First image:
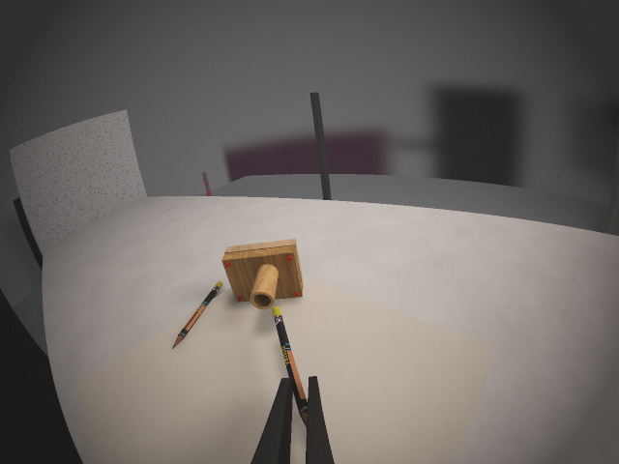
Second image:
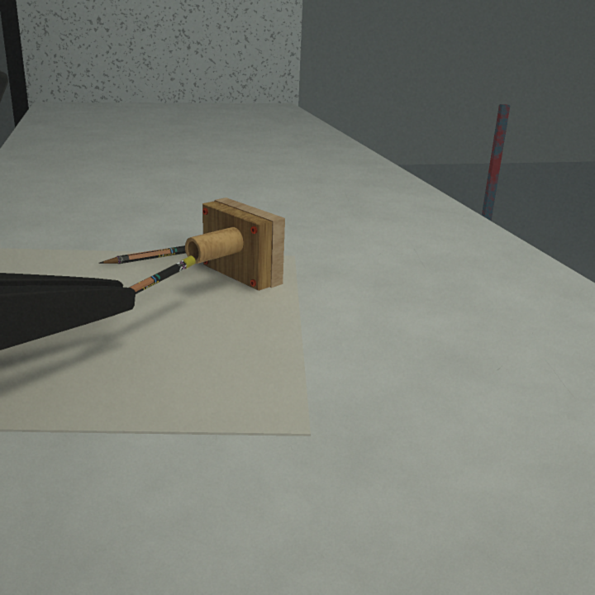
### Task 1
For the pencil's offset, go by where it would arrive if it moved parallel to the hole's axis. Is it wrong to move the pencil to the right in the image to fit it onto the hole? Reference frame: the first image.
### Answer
Yes
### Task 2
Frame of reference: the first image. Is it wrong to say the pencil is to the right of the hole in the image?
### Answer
No
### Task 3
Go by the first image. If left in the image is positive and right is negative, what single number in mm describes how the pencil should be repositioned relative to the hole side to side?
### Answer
+12.8 mm
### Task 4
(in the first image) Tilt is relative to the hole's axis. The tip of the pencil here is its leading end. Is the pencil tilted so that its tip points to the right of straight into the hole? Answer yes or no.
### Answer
no
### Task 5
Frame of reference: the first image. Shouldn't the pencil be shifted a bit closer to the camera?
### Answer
No
